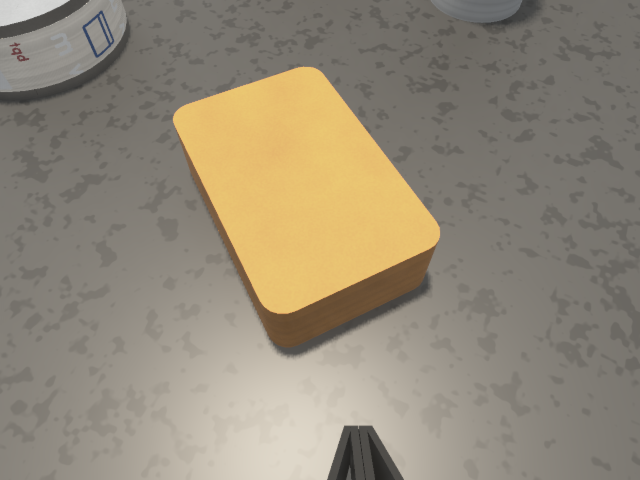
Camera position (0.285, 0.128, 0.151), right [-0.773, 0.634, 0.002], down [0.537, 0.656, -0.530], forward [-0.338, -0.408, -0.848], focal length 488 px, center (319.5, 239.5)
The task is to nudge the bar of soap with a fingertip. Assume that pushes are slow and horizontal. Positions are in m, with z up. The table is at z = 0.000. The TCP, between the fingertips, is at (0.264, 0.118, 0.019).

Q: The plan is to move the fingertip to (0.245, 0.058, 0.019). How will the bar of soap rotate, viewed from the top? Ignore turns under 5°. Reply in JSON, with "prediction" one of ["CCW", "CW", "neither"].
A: {"prediction": "CW"}

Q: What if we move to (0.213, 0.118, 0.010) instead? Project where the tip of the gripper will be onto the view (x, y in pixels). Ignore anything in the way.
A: (482, 333)
